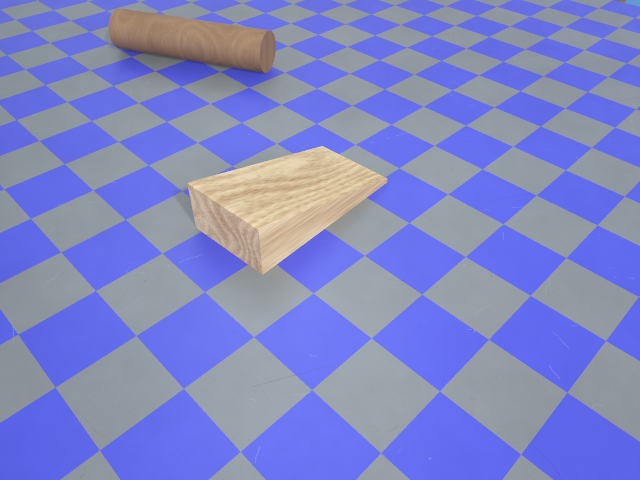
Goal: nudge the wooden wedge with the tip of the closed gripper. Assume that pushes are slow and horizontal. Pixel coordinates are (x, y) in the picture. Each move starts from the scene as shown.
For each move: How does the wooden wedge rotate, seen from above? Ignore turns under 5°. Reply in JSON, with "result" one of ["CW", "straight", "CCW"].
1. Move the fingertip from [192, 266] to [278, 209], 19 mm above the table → {"result": "CCW"}
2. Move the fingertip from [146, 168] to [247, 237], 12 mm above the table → {"result": "CCW"}
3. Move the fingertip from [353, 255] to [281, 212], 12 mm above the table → {"result": "CW"}
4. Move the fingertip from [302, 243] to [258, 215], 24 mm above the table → {"result": "CW"}
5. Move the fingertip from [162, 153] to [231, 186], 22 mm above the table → {"result": "CCW"}
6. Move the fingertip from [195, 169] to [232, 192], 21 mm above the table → {"result": "CCW"}
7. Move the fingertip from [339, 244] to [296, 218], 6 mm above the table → {"result": "straight"}
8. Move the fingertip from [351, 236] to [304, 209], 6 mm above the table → {"result": "CCW"}
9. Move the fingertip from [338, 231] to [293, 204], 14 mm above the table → {"result": "straight"}
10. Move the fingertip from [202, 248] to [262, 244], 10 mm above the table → {"result": "CCW"}
